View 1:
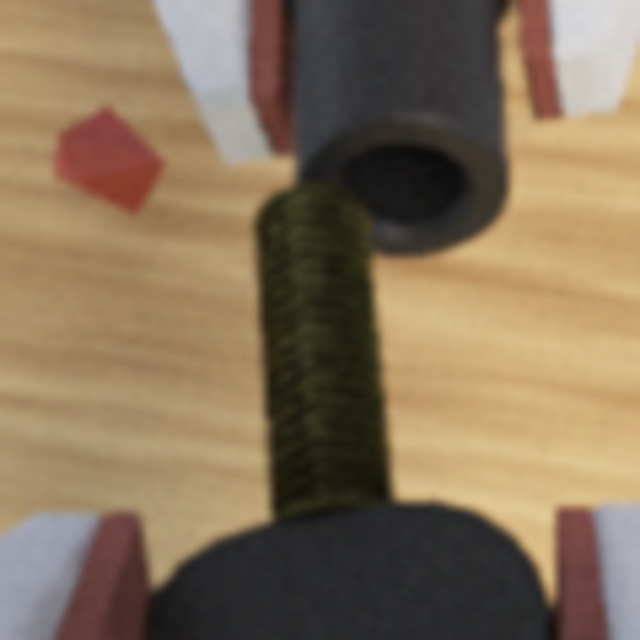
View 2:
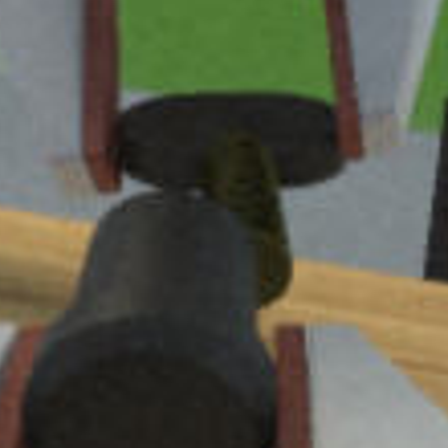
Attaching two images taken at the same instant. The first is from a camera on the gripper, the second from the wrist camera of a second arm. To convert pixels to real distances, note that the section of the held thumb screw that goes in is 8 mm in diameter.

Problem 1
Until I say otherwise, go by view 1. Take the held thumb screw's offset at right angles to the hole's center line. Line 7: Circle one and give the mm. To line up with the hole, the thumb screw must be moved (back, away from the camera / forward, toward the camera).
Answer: Forward, toward the camera, 2.3 mm

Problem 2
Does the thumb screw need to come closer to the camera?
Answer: Yes.

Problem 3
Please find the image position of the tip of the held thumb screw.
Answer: [311, 219]

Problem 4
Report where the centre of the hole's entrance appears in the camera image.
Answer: [403, 193]

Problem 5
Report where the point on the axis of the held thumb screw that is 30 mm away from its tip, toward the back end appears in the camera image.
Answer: [342, 621]

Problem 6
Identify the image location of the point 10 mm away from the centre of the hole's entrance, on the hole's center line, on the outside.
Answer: [406, 316]

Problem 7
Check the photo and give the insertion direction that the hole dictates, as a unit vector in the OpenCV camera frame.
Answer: [-0.07, -0.90, 0.43]

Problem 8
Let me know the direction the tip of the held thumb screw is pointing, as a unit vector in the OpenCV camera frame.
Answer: [-0.13, -0.90, 0.43]

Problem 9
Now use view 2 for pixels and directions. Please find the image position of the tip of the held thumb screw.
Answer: [249, 272]

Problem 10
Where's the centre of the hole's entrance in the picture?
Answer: [172, 266]

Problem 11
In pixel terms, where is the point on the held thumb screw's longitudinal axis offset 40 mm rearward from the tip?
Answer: [230, 115]

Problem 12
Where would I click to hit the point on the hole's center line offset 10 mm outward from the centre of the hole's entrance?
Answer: [179, 216]

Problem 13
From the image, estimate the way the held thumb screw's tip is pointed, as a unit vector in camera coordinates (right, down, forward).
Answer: [0.11, 0.55, -0.83]

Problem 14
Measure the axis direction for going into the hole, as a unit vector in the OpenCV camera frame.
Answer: [0.05, 0.56, -0.83]

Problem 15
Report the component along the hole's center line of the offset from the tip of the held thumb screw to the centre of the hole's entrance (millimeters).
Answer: 0.4 mm

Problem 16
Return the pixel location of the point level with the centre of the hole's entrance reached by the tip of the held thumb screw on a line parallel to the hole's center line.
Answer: [249, 275]

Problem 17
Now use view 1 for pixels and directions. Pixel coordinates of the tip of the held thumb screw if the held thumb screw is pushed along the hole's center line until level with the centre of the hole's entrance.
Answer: [311, 214]

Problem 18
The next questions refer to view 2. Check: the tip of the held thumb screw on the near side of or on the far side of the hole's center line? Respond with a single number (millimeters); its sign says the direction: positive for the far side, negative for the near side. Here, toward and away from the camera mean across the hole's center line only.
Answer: 0.2
